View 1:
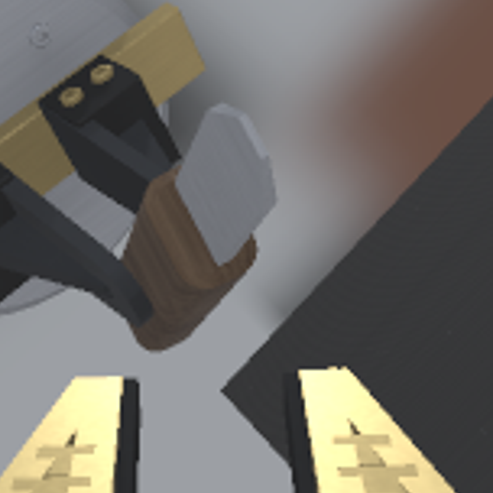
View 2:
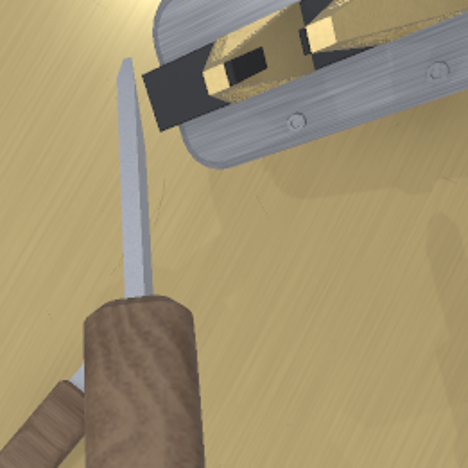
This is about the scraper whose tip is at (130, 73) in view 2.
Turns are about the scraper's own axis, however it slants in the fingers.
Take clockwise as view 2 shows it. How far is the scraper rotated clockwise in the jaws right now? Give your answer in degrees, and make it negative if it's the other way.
-13
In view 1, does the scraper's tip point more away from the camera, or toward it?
toward
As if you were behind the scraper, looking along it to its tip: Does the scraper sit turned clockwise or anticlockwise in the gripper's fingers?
anticlockwise
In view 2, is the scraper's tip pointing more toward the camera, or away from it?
away
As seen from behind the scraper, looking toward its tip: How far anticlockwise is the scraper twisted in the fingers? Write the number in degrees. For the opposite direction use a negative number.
13
